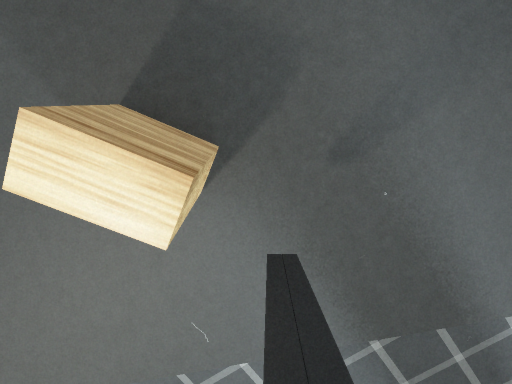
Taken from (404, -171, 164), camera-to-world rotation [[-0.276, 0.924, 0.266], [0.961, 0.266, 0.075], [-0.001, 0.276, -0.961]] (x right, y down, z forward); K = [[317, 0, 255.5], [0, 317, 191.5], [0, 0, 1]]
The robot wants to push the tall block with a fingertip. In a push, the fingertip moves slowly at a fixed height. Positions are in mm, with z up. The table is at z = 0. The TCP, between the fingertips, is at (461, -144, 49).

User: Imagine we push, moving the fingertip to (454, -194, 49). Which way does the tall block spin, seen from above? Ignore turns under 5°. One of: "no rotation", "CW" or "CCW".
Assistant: CW
